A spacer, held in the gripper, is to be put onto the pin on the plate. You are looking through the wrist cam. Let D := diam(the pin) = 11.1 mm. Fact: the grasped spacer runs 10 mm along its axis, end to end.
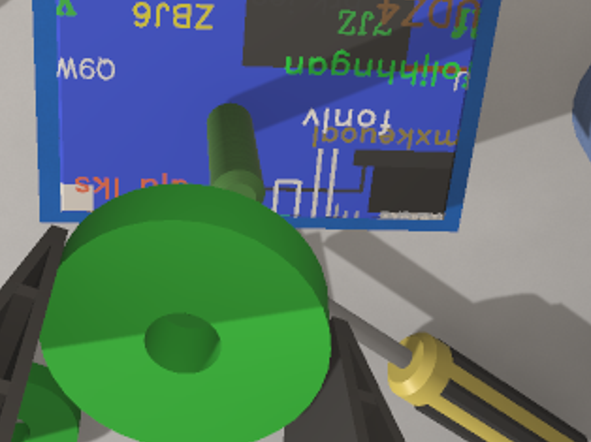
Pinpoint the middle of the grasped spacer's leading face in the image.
(190, 300)

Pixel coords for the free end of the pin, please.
(238, 198)

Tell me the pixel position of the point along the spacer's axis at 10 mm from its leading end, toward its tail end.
(182, 343)

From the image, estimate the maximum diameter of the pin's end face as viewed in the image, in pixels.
35

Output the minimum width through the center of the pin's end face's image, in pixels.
30

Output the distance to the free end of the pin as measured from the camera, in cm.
16.9 cm

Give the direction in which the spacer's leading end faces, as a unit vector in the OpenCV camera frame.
[0.09, -0.42, 0.90]

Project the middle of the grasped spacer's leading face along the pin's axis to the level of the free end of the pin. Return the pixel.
(189, 190)

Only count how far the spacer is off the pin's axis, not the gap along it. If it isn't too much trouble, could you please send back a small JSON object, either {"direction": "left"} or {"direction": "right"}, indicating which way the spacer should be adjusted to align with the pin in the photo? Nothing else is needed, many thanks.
{"direction": "right"}

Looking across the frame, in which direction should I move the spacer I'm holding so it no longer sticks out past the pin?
To the right.

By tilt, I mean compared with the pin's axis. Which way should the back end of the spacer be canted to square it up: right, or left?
It should be canted right.

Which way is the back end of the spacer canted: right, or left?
It's canted left.

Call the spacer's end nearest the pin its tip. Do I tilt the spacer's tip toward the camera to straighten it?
No.

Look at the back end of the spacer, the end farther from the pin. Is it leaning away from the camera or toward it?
Away

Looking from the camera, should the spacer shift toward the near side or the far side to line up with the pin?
Far side

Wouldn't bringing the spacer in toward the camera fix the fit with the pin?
No
